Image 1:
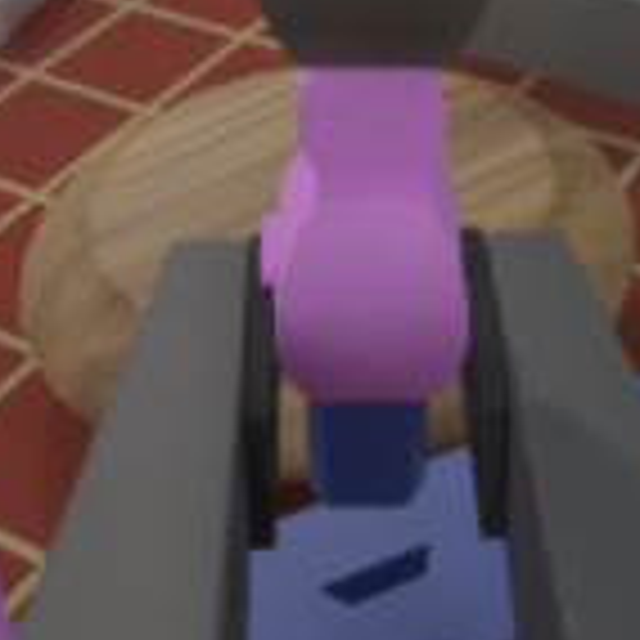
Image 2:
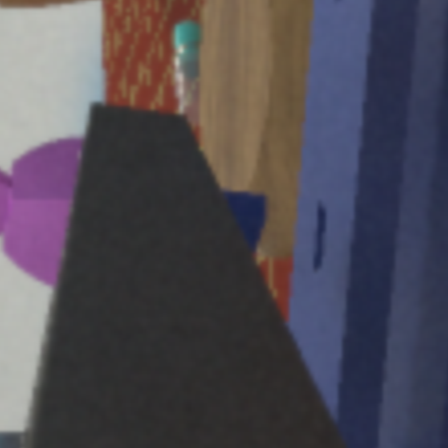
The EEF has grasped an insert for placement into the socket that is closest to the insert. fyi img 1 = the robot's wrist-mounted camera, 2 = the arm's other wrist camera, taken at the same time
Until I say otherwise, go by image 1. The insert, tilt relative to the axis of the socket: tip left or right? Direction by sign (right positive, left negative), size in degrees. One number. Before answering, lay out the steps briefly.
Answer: Tip at x=367, y=494
50 mm back along its center line: x=371, y=73
If it were straight, that would be at x=313, y=77
The difference has a component of 58.2 px right
At about 11.92 px/mm, that's 58.2 / 11.92 = 4.9 mm
Its rear end leans asin(4.9 / 50) = 6° that way, so its tip points left
So: -6
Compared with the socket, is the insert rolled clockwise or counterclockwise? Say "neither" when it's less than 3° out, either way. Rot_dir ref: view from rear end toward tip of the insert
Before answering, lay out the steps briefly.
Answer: Across its tip, its midline runs from x=312, y=496 to x=422, y=493
Matched to the socket, that would run from x=316, y=511 to x=417, y=478
So it's rolled about 21° clockwise
So: clockwise
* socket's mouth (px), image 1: x=381, y=577
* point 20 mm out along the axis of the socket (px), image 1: x=362, y=435
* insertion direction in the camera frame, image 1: [0.07, 0.85, 0.51]
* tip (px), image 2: x=258, y=229
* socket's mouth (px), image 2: x=320, y=237
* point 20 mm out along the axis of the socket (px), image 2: x=197, y=236
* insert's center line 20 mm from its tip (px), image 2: x=137, y=218
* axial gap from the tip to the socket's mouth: 9.6 mm
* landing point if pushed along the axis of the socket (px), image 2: x=315, y=230
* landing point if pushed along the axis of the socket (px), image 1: x=376, y=560
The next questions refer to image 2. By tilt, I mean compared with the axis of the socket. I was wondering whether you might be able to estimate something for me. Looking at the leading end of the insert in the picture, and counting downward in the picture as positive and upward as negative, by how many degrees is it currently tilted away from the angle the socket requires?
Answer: +5°
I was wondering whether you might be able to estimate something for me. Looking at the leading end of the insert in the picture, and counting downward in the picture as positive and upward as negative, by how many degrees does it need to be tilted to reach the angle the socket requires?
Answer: -5°
